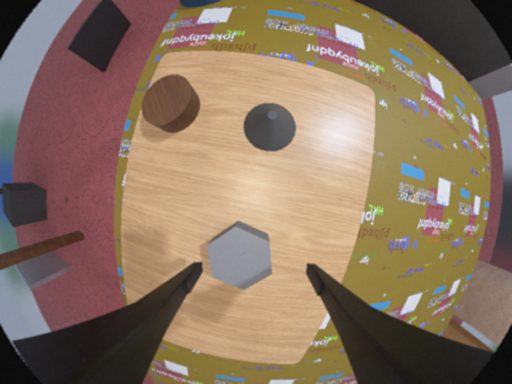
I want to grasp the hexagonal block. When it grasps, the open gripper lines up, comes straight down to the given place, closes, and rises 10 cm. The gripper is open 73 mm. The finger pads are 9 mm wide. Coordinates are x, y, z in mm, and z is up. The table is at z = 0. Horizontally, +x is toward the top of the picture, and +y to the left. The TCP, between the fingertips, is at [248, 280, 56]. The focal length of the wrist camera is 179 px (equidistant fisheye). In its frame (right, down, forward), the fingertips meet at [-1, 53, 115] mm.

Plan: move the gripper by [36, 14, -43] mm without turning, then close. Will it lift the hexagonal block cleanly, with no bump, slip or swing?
No

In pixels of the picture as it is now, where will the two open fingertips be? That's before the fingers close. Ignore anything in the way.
[199, 208] and [280, 209]
